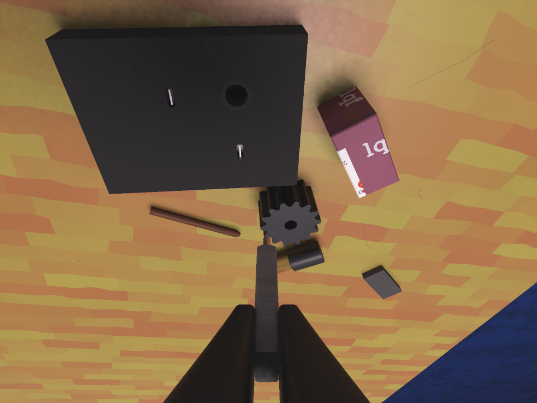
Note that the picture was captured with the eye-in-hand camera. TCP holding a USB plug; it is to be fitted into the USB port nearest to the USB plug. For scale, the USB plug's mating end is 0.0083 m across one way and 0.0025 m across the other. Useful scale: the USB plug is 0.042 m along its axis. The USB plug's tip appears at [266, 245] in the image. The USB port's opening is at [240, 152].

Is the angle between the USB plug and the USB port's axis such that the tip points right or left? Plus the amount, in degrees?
Right, 4.1°

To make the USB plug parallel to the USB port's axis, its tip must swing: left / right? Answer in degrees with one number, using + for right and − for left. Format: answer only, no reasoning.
-4.1

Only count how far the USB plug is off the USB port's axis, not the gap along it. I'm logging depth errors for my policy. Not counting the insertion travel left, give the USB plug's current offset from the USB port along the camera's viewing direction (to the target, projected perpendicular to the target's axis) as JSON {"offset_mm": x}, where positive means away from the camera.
{"offset_mm": -1.7}

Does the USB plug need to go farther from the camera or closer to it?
Farther from the camera, by 1.7 mm.

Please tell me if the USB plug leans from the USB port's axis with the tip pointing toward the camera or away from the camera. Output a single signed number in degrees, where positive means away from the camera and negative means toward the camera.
7.5
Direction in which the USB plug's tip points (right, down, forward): [0.00, -0.55, 0.83]

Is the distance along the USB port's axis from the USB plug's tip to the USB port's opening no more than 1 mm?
No
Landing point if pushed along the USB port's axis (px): [256, 148]
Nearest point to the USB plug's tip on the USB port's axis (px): [242, 250]
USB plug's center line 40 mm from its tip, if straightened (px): [278, 367]
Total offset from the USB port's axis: 8.5 mm
